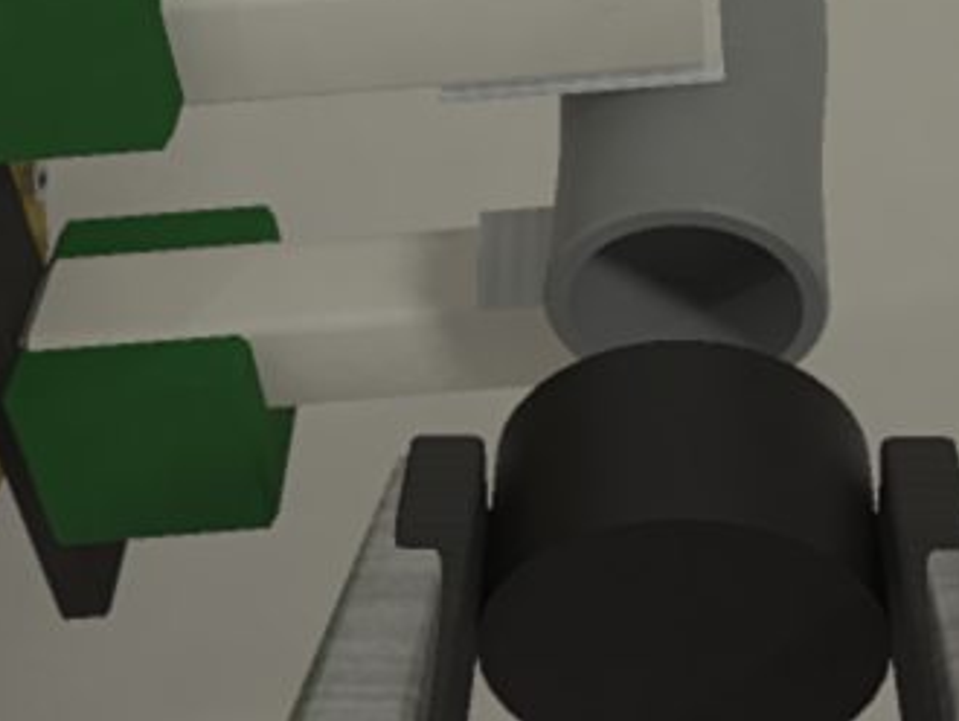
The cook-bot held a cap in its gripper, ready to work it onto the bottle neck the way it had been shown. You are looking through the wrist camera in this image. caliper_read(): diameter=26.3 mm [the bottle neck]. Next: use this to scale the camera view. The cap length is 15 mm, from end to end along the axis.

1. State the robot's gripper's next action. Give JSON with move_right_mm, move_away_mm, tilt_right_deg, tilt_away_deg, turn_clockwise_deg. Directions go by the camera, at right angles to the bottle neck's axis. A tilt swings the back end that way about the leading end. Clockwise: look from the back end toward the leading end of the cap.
{"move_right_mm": -0.1, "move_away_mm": -0.1, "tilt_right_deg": -2, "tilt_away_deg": 2, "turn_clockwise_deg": 0}
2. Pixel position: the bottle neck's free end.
[685, 307]
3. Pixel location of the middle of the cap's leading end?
[682, 467]
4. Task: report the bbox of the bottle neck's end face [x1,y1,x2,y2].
[548, 210, 824, 397]
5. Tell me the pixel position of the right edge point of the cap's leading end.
[869, 470]
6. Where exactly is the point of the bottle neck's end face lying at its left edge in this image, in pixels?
[548, 301]
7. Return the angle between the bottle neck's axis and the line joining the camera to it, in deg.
50.9
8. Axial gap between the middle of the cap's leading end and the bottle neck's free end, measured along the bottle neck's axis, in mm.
15.6 mm
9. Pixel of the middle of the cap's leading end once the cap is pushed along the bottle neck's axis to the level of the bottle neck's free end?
[686, 309]
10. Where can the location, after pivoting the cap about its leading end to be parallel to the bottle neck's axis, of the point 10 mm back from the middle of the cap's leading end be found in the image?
[678, 586]
